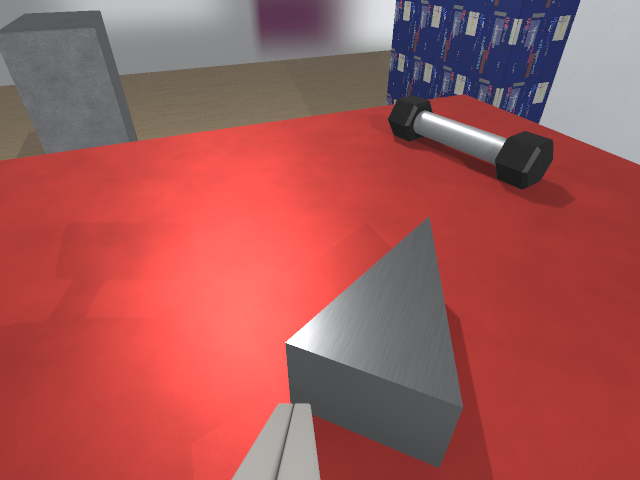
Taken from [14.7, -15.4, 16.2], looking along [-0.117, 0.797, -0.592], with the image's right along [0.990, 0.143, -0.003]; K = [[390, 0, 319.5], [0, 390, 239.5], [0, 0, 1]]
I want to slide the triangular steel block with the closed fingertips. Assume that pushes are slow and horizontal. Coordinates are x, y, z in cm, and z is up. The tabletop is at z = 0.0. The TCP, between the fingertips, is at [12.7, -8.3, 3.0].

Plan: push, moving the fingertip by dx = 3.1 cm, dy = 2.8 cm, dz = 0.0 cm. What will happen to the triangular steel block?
It slides, and turns counterclockwise by about 10° (seen from above).
